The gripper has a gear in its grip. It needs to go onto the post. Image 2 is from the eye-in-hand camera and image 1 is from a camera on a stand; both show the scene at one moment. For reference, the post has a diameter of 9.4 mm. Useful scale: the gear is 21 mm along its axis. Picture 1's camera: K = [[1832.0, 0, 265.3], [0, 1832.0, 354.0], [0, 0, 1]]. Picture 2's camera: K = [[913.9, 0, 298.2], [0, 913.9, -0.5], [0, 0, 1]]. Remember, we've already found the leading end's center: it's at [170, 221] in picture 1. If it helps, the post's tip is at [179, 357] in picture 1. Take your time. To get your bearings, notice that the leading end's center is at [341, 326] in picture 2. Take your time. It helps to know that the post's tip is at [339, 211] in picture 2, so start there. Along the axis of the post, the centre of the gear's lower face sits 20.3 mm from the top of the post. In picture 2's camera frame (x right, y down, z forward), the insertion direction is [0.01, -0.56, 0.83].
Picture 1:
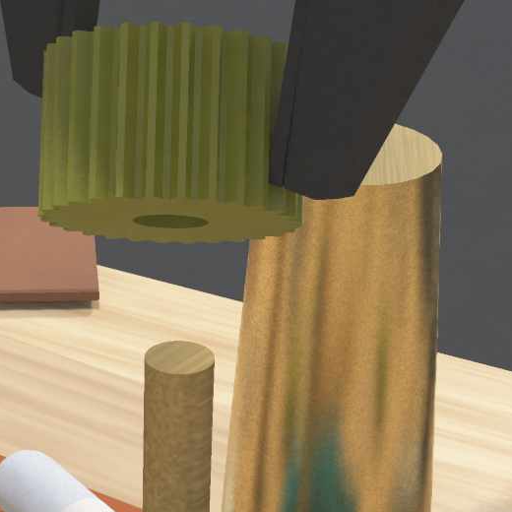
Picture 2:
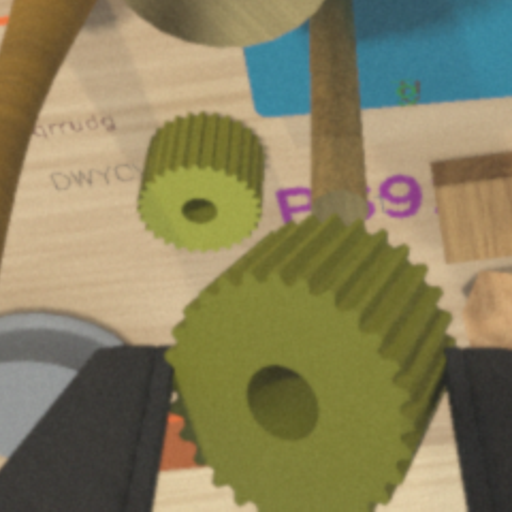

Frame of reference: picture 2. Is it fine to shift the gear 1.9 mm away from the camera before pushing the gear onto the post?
Not yet. That move goes the wrong way. Tilt the gear's rear end 21° right and 28° away from the camera, pivoting on its leading end. Shift the gear 1.9 mm toward the camera. Then push it straight on.
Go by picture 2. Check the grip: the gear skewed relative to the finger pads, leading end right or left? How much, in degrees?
right, 22°
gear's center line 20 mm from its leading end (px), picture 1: [175, 68]
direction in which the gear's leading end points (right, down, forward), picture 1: [-0.02, 0.99, -0.11]
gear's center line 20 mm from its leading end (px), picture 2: [286, 397]
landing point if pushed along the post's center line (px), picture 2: [337, 219]
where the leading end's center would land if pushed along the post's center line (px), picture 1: [167, 361]
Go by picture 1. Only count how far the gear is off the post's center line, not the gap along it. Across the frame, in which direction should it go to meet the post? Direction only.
right
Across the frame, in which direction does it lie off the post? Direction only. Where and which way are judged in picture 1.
left
